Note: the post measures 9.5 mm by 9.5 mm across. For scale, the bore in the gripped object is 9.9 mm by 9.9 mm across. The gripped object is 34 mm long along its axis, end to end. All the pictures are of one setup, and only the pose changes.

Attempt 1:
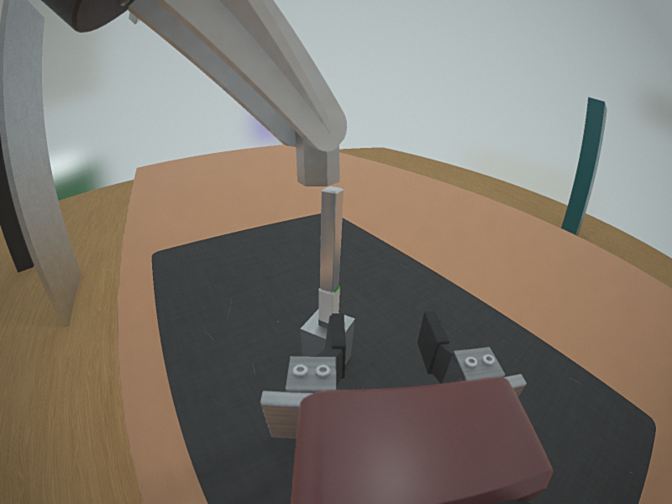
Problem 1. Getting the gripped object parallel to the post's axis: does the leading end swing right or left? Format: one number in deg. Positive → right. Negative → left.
-2
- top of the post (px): (332, 188)

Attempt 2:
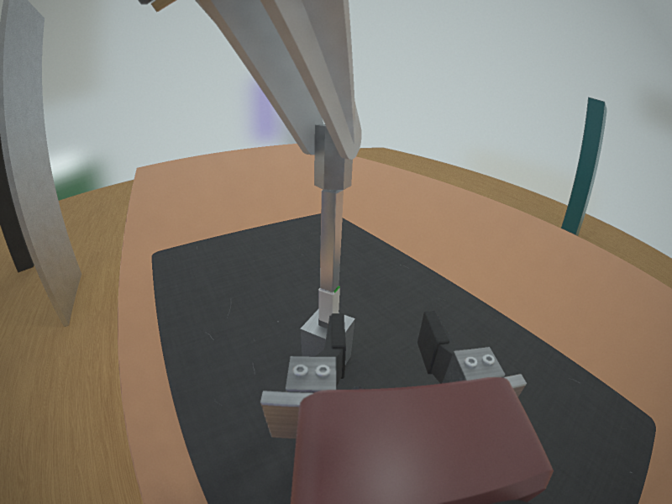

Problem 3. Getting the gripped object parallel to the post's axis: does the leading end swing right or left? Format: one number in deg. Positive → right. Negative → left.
0
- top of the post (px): (332, 188)

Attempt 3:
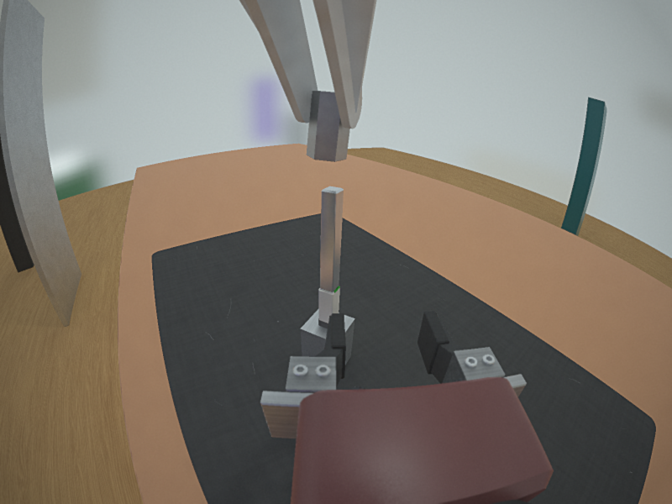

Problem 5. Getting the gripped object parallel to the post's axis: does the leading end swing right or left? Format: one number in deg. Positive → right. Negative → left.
4
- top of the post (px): (332, 188)

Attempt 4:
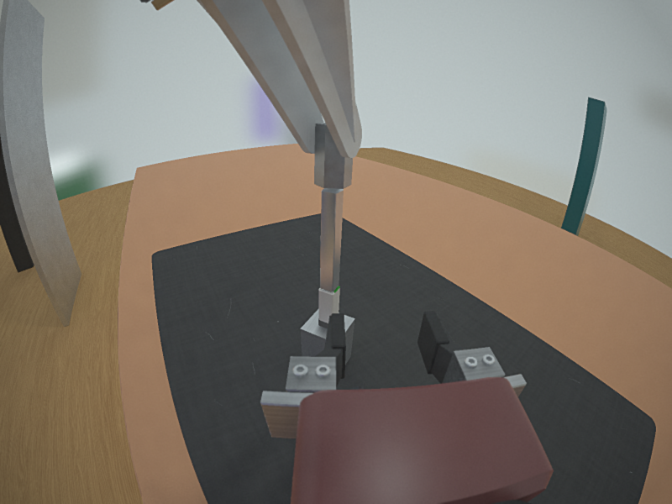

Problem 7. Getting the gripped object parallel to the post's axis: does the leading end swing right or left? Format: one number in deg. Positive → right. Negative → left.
0
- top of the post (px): (332, 188)

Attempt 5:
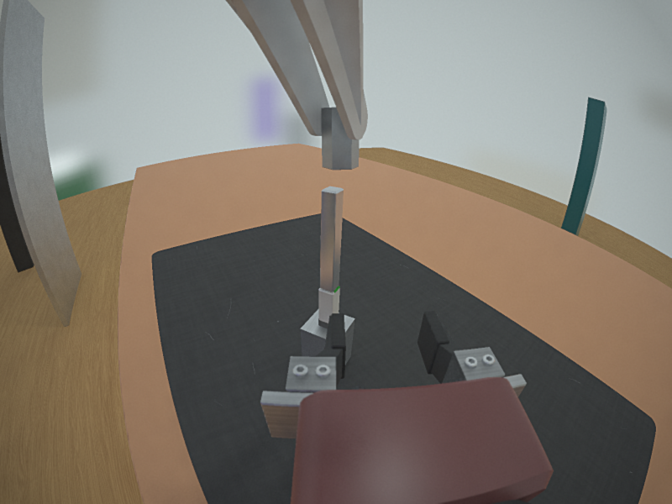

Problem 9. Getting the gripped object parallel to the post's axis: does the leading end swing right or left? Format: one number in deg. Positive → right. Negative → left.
-2
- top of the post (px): (332, 188)

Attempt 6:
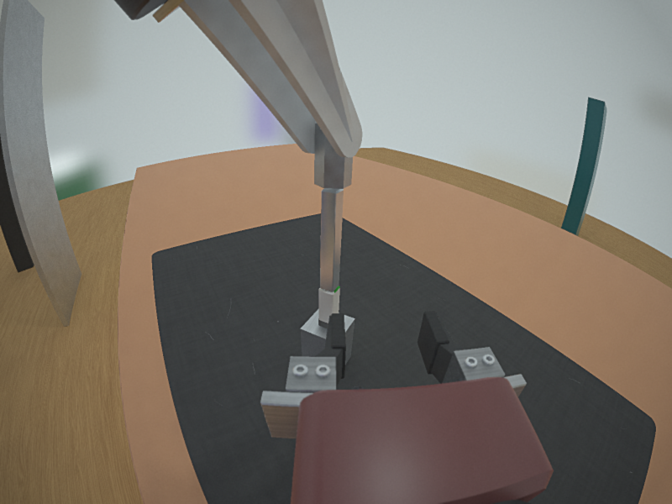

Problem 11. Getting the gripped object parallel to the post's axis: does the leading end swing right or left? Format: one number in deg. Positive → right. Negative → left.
0
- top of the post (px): (332, 188)

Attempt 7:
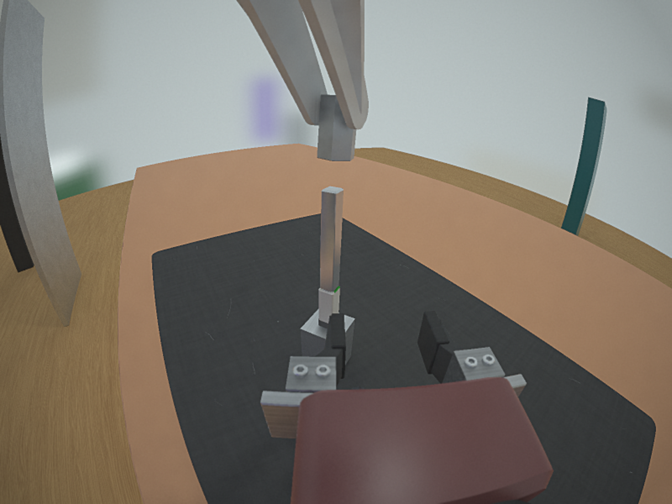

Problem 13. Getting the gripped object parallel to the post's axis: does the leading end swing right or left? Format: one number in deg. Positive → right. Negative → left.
2
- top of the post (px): (332, 188)

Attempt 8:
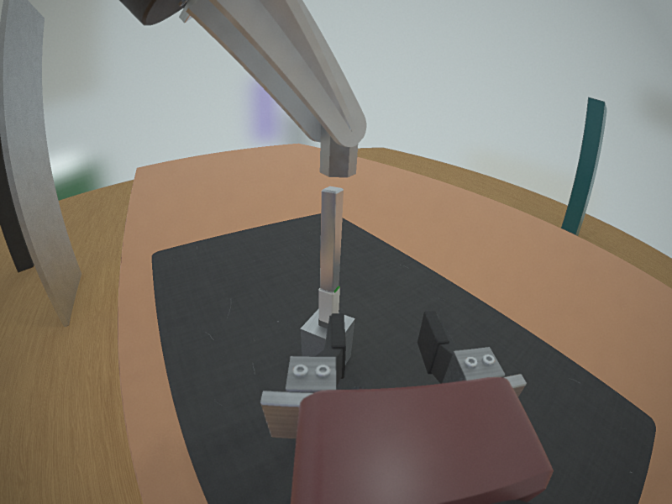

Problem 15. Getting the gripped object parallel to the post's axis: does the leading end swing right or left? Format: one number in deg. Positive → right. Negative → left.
0
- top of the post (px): (332, 188)
